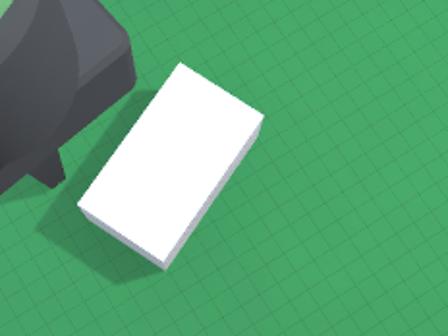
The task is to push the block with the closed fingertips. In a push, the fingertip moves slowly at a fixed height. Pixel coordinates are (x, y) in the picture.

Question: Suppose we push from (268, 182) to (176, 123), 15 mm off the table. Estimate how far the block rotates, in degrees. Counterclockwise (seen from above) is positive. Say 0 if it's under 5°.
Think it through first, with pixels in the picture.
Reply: In the picture, it goes mostly left.
The center of mass is at (172, 168).
The push's line passes above the center of mass.
Pushing left, above the center of mass, turns it counterclockwise.
Answer: 40
